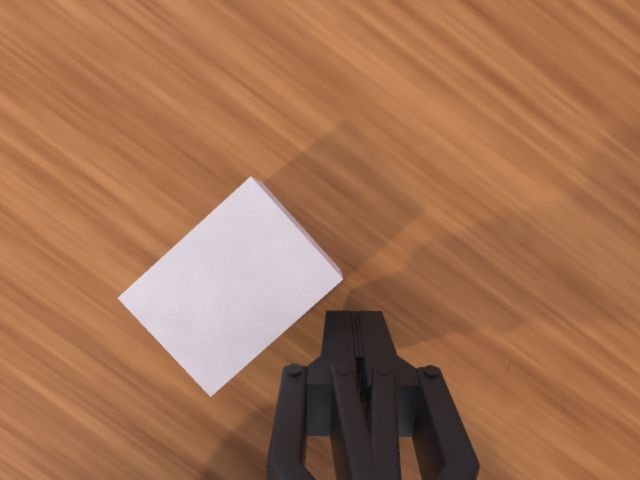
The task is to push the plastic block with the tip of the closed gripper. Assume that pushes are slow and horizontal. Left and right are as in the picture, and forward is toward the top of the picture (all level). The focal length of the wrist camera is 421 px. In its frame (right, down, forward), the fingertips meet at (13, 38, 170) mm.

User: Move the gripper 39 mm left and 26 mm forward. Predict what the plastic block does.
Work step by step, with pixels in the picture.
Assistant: The push goes from (352, 333) to (256, 269).
In the picture, it goes mostly left.
The center of mass is at (238, 281). Projected to the push's height, it's at (242, 277).
The push's line passes above the center of mass.
Pushing left, above the center of mass, turns it counterclockwise.
Answer: It slides, and turns counterclockwise by about 30° (seen from above).
